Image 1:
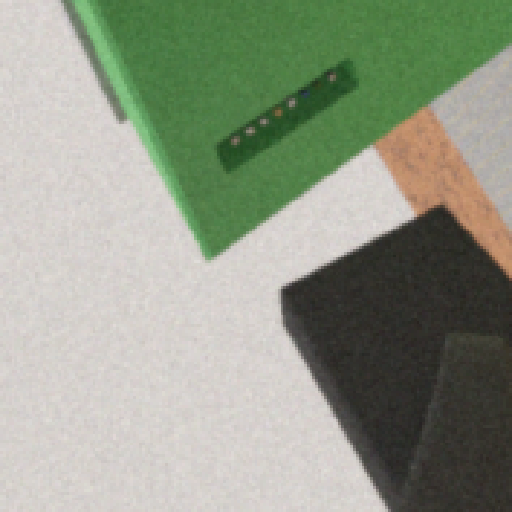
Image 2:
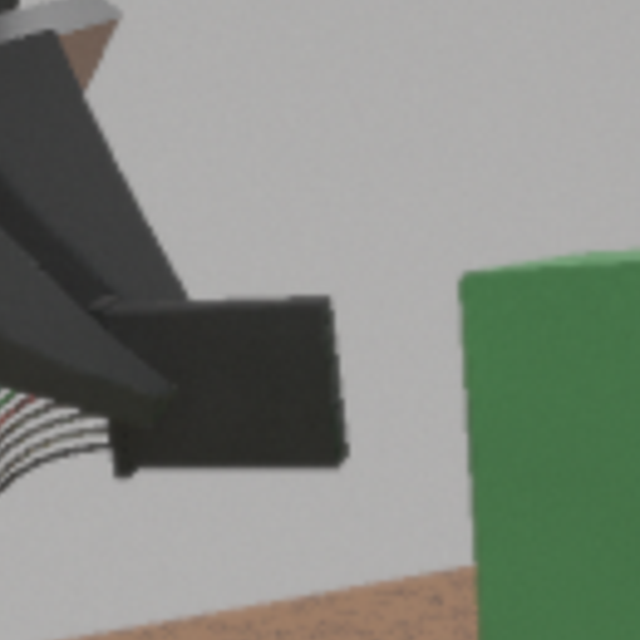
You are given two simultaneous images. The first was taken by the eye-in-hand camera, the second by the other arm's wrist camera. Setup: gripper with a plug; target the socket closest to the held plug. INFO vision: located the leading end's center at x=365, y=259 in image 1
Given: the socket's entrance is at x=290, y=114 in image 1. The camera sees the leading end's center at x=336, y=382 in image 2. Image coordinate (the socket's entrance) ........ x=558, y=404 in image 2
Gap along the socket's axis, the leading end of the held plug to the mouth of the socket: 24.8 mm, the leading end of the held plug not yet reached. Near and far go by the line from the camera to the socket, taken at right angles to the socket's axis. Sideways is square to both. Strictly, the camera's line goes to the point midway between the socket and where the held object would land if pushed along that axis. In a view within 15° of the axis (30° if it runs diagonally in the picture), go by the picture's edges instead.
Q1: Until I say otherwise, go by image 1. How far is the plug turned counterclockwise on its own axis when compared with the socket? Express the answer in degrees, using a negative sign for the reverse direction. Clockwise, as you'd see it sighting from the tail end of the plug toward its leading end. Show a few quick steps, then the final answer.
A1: Across its leading end, its midline runs from x=279, y=306 to x=443, y=217
Matched to the socket, that would run from x=283, y=322 to x=440, y=202
So it's rolled about 13° clockwise
Final answer: -13
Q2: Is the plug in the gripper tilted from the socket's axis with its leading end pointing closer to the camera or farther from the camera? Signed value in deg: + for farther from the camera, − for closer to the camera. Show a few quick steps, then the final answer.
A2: If it were straight, the plug would be seen about 50° from end-on
It's seen about 48° from end-on
Its tail end leans 50 - 48 = 2° closer to the camera, so its leading end points farther from the camera
Final answer: 2
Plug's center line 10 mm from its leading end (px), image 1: x=417, y=329
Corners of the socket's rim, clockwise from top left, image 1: x=213, y=145, x=350, y=55, x=360, y=85, x=226, y=176
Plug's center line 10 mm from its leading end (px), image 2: x=251, y=384
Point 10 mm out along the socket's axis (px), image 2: x=467, y=408
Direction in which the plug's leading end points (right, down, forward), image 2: [0.96, 0.01, -0.29]
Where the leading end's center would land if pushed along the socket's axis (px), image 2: x=557, y=372
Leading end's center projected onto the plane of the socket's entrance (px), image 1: x=266, y=130
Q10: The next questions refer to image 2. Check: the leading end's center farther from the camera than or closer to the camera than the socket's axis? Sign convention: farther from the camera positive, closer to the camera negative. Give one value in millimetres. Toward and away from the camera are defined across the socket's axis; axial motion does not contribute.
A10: -0.2
